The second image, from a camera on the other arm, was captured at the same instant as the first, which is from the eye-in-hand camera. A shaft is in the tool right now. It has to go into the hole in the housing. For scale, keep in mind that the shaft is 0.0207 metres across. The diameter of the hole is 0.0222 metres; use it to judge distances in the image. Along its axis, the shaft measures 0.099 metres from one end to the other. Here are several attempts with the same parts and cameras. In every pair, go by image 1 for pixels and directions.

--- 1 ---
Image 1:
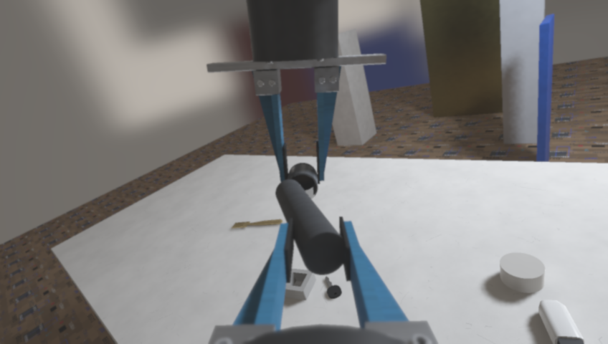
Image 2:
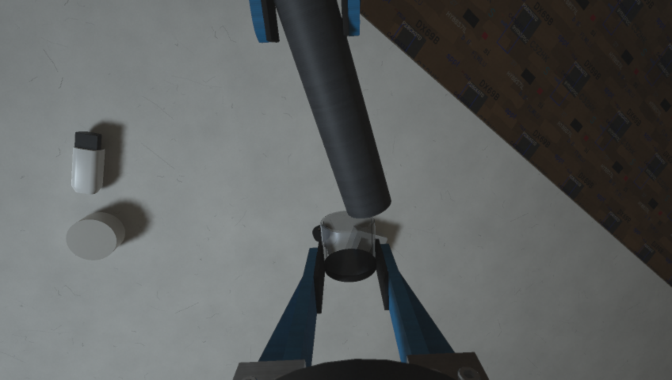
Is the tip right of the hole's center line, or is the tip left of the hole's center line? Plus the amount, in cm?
left, 1.0 cm
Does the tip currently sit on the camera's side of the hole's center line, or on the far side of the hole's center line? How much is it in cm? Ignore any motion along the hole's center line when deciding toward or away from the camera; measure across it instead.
far side, 0.2 cm
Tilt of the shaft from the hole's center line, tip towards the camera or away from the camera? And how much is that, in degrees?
away, 10°
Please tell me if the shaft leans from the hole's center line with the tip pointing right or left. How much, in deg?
left, 12°
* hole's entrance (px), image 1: (302, 187)
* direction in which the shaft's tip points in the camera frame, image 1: [-0.21, -0.21, 0.95]

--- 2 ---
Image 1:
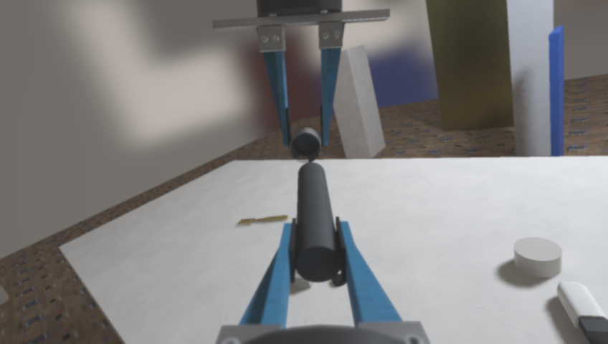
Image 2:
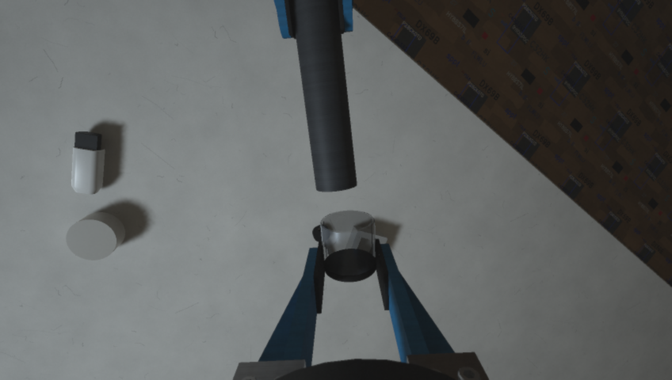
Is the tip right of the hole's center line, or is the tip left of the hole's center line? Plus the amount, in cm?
right, 0.8 cm
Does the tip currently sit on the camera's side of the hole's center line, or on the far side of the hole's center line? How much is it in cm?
far side, 1.7 cm
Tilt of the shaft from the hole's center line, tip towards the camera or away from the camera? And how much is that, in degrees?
towards, 5°
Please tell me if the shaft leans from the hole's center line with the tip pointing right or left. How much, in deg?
left, 4°
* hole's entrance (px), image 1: (305, 148)
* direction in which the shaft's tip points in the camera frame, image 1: [-0.01, -0.40, 0.92]
